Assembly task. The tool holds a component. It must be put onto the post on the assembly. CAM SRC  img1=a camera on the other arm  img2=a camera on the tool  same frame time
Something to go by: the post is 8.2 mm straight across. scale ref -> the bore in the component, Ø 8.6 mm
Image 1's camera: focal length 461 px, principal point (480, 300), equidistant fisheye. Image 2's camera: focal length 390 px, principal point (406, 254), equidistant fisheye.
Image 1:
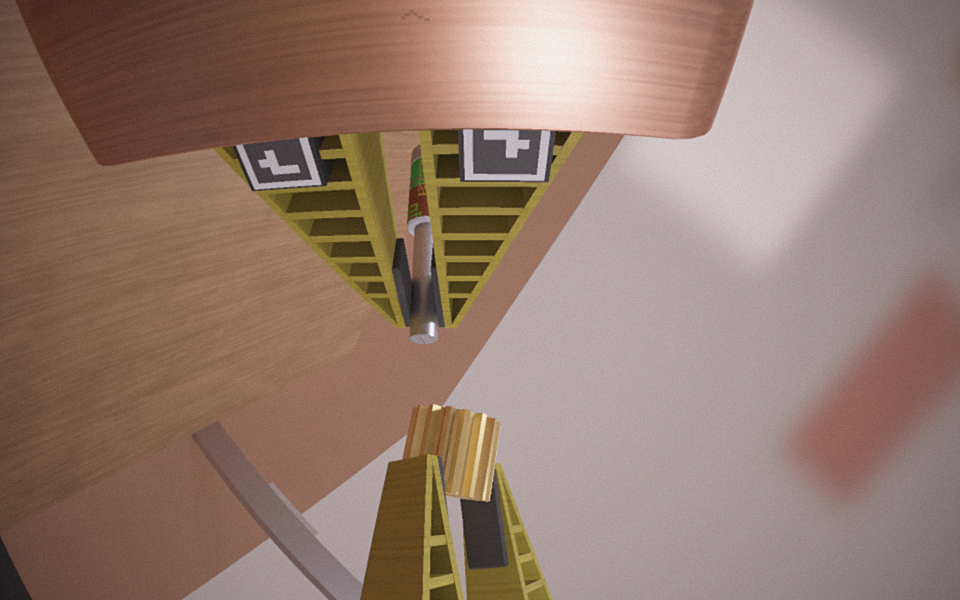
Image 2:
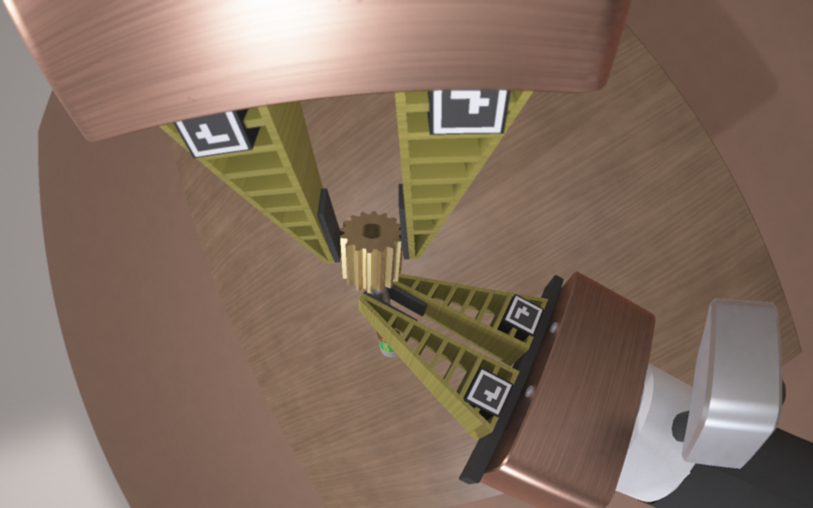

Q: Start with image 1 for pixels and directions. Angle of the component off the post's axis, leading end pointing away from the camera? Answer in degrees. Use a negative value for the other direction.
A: 1
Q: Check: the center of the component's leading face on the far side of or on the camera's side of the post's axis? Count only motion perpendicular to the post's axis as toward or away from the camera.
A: Camera's side
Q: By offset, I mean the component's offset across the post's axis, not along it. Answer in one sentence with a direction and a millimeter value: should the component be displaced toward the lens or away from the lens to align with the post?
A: It should be displaced 6.4 mm away from the lens.
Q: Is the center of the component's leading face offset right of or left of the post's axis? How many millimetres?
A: Right, 9.3 mm
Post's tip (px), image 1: (423, 339)
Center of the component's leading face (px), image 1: (456, 417)
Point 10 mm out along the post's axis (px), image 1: (422, 371)
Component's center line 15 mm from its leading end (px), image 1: (446, 472)
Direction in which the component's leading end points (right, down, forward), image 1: [0.15, -0.88, 0.45]
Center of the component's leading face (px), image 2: (371, 270)
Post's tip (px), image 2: (378, 281)
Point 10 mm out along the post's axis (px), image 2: (376, 269)
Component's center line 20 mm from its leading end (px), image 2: (371, 232)
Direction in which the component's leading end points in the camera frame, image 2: [-0.07, 0.72, 0.69]
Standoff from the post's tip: 24.5 mm
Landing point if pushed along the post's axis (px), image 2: (377, 302)
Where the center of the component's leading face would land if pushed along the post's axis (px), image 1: (455, 331)
